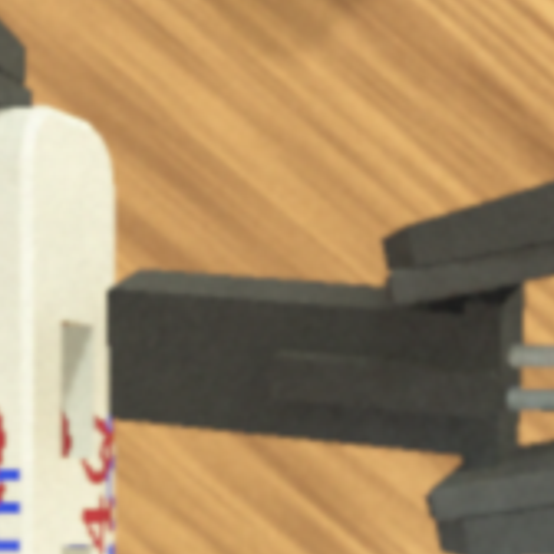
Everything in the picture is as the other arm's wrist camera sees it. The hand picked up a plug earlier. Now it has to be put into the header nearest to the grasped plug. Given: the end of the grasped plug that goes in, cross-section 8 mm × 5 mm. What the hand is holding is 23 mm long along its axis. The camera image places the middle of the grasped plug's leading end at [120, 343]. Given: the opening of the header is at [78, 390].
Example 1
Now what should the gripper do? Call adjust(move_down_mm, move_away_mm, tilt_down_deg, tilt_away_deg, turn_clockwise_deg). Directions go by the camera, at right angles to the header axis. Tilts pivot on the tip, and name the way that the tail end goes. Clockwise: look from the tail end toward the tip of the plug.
adjust(2.7, 1.1, -6, 1, 18)
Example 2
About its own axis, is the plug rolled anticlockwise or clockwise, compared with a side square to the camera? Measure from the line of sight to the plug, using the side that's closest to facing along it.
Anticlockwise
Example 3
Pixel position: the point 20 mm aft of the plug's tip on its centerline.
[456, 372]
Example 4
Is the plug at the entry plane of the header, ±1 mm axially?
No
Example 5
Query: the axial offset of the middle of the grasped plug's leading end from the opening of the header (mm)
3.2 mm
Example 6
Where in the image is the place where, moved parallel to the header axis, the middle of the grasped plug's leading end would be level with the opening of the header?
[70, 344]
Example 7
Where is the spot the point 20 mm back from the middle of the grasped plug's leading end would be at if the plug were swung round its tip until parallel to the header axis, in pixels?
[460, 333]
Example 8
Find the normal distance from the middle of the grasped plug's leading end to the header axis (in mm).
3.0 mm
